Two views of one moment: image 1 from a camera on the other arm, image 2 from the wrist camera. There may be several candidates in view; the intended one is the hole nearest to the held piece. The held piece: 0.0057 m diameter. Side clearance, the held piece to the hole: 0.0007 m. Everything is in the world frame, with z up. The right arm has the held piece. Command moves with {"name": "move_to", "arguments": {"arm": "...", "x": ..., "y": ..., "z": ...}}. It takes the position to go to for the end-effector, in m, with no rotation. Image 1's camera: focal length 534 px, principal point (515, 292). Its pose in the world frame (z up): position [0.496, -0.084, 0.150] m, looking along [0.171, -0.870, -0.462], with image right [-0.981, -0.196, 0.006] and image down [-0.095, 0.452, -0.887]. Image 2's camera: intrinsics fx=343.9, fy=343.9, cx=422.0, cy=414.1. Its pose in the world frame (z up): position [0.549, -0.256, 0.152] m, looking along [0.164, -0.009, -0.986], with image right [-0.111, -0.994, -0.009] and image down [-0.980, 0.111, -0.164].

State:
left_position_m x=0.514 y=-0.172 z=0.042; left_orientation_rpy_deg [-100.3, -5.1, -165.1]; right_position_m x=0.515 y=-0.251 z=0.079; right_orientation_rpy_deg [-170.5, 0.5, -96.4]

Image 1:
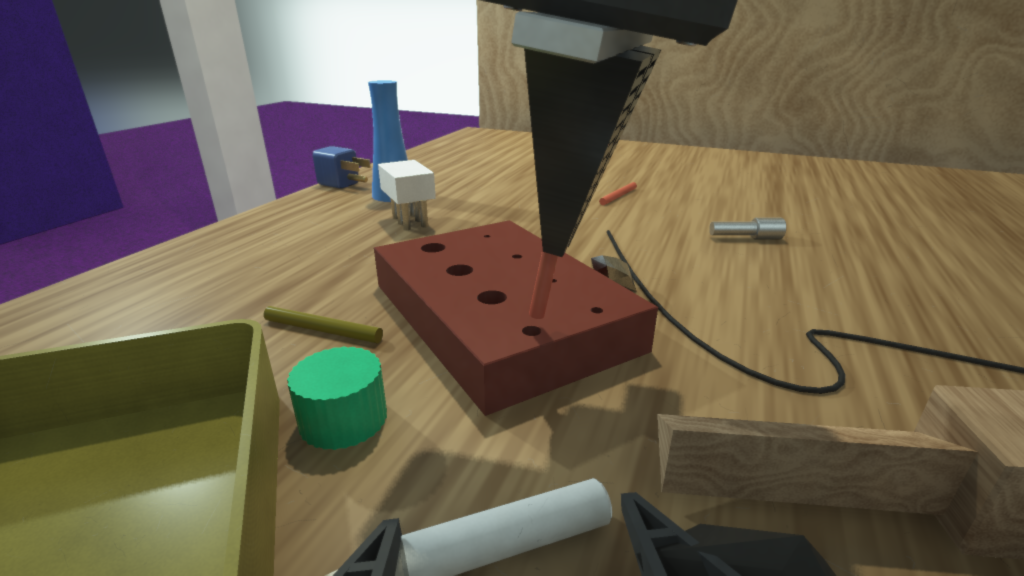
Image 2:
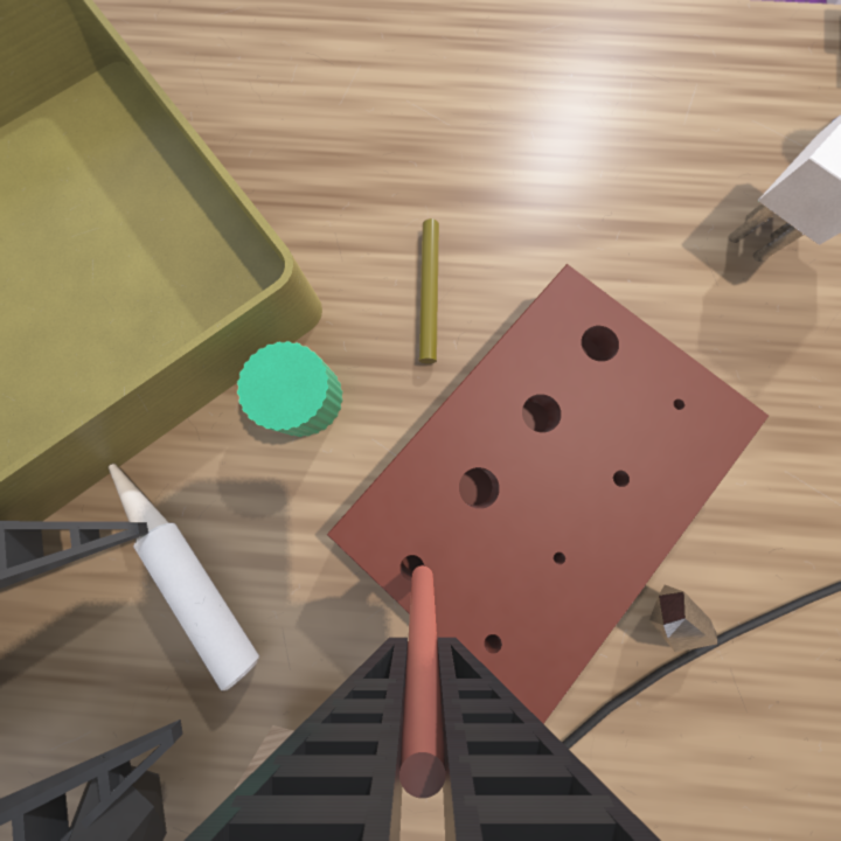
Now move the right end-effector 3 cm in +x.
{"name": "move_to", "arguments": {"arm": "right", "x": 0.545, "y": -0.251, "z": 0.079}}
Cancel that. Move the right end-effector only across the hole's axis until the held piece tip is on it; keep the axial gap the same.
{"name": "move_to", "arguments": {"arm": "right", "x": 0.516, "y": -0.248, "z": 0.079}}
